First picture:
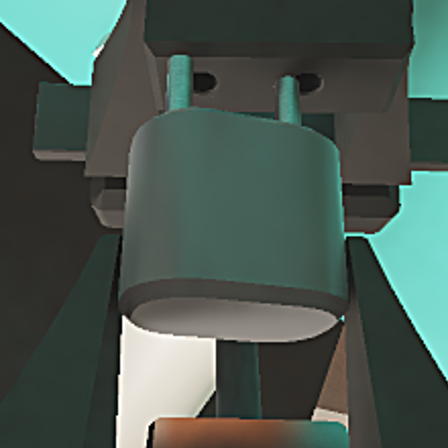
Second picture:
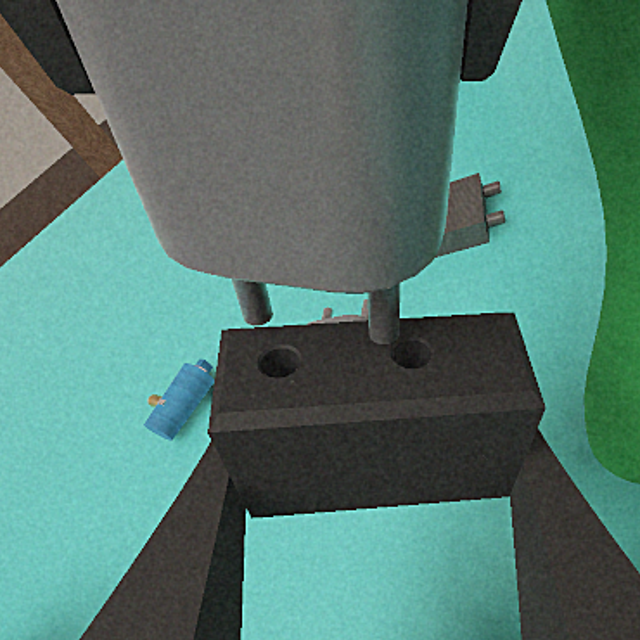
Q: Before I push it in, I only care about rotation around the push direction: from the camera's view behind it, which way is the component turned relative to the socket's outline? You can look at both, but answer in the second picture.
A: Clockwise

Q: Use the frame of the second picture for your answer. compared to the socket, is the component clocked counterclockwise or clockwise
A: clockwise

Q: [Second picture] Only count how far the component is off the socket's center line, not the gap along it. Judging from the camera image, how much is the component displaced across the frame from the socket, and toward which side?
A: 3.1 mm toward the left

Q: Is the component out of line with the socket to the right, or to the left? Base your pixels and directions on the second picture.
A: left

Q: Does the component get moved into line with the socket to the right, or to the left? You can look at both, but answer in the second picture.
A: right

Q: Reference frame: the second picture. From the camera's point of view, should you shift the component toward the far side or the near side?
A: The near side

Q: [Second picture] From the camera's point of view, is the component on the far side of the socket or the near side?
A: The far side

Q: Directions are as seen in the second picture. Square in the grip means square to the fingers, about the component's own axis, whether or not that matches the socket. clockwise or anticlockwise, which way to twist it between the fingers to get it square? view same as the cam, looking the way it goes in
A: anticlockwise

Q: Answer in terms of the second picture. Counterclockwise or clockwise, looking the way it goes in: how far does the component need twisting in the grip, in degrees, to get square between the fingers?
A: counterclockwise, 16 degrees
